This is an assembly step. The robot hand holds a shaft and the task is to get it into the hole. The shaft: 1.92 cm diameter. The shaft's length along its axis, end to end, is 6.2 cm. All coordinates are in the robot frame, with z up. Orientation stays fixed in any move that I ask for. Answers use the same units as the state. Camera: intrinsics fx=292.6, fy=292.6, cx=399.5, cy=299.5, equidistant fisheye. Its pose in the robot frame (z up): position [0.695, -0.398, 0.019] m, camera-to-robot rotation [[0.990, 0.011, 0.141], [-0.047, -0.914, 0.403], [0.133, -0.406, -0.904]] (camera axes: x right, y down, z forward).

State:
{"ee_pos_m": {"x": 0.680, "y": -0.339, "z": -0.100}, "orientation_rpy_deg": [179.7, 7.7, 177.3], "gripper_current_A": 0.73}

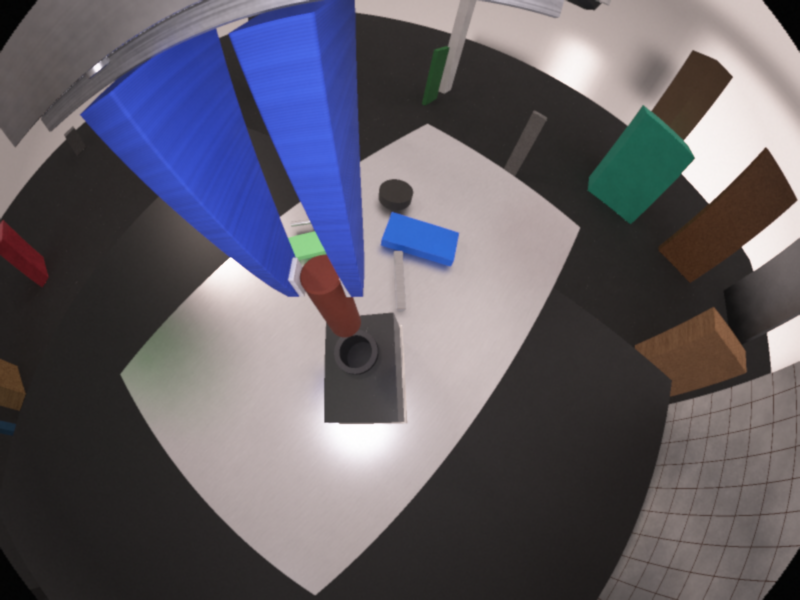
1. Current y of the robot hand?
-0.339
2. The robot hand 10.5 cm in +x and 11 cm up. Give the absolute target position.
{"x": 0.785, "y": -0.339, "z": 0.010}
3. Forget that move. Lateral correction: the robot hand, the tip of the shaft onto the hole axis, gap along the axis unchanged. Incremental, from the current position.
{"x": -0.003, "y": -0.010, "z": -0.001}
